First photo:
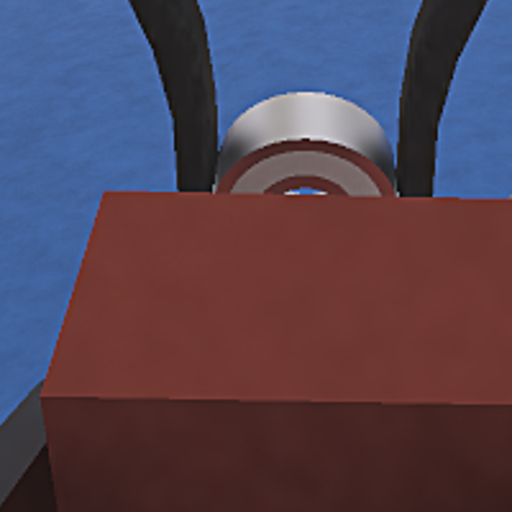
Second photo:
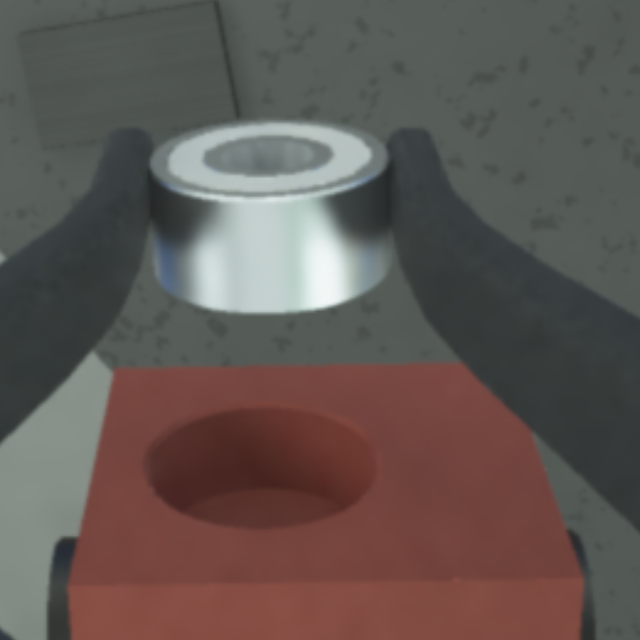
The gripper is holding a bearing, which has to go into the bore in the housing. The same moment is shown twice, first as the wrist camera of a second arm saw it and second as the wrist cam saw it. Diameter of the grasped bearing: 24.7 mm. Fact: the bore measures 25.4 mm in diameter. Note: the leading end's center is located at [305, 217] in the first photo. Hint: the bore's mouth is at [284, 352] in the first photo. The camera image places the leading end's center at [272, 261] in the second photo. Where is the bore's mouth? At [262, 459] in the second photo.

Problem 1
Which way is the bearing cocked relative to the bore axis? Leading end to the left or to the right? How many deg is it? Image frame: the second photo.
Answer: right, 1 degree
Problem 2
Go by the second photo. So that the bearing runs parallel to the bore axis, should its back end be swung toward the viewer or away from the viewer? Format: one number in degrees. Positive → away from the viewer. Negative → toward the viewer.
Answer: 0
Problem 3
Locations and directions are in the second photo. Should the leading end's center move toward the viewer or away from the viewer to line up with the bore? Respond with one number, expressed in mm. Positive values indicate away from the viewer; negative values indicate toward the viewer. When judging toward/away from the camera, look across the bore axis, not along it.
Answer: 1.2
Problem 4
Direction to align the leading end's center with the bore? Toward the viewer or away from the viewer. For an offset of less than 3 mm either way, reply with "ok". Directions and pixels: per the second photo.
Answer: ok
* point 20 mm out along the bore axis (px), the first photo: [292, 245]
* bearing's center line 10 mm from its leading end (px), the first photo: [306, 174]
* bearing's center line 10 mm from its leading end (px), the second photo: [268, 171]
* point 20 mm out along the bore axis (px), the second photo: [259, 295]
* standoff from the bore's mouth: 24.4 mm
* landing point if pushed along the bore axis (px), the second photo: [275, 465]
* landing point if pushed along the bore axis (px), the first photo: [297, 344]
